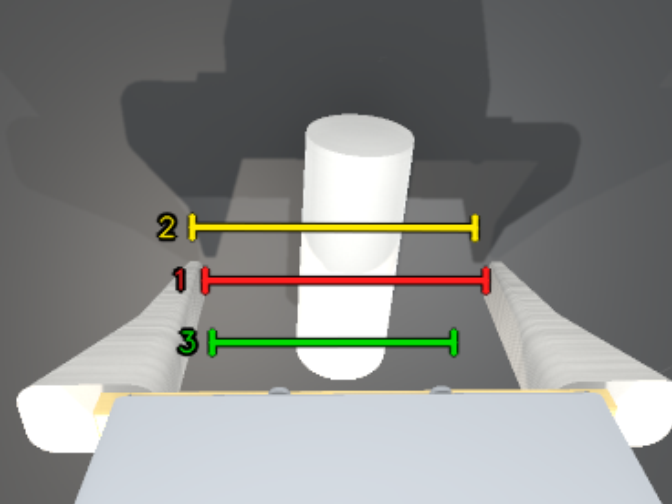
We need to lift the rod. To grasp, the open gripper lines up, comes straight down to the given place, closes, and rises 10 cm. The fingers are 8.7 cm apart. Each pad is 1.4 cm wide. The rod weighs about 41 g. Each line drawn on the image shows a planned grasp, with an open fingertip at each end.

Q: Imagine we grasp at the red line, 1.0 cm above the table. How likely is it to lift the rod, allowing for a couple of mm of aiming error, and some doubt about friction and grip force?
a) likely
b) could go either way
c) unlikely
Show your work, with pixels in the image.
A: Open fingertips: (205, 280) and (485, 280)
Way in: clear.
The fingers overlap it by 1.9 cm from their tips.
Width at the pads: 2.8 cm
Once gripped, the pads press on it head-on.
Weight: about 41 g
Center of mass: (349, 250), 1.4 cm horizontally from the middle of where it's gripped
The pads can hold that.
Answer: a
